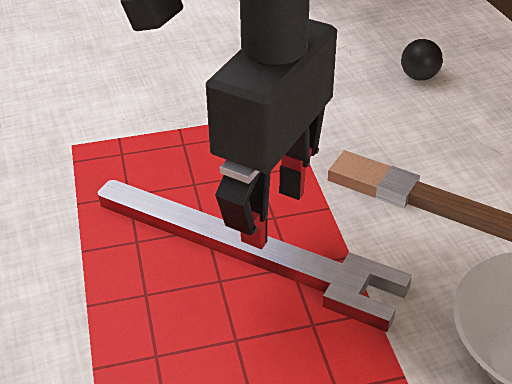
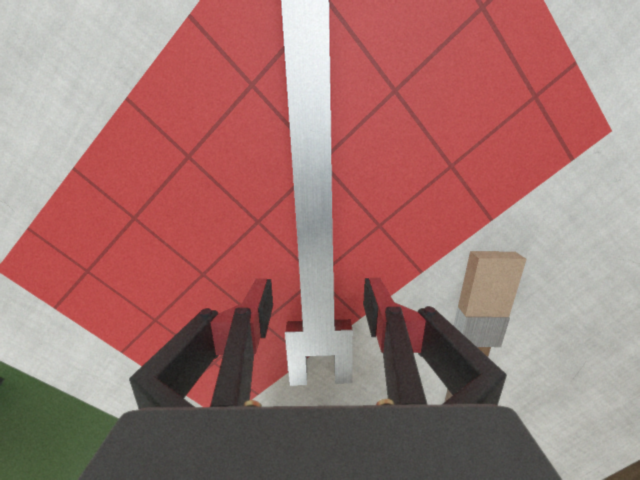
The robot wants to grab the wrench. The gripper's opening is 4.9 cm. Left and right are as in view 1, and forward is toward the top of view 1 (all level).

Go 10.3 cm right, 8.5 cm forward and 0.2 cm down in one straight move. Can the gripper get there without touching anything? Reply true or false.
true
